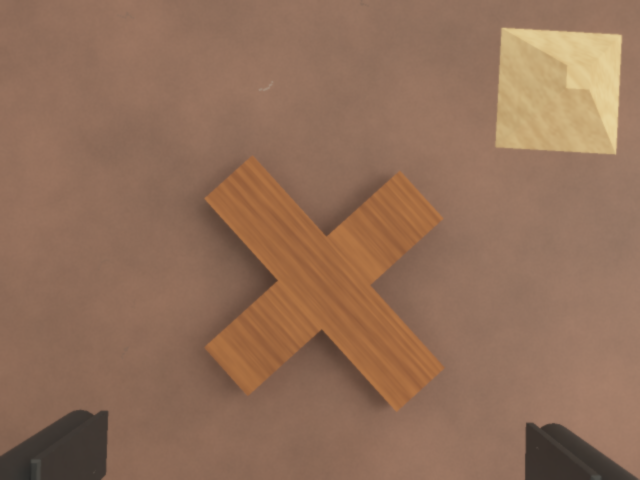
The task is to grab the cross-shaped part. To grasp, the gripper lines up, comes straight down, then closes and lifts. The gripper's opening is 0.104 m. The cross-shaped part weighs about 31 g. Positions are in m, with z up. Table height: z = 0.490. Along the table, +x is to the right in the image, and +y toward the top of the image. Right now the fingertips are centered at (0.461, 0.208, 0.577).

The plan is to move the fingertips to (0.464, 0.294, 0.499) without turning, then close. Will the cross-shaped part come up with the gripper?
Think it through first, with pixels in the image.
Open fingertips: (188, 150) and (462, 158)
Their height above the table: 0.009 m
Way in: clear.
The fingers overlap it by 0.003 m from their tips.
They meet a corner or a slope.
That's too steep for friction to hold.
Answer: No.
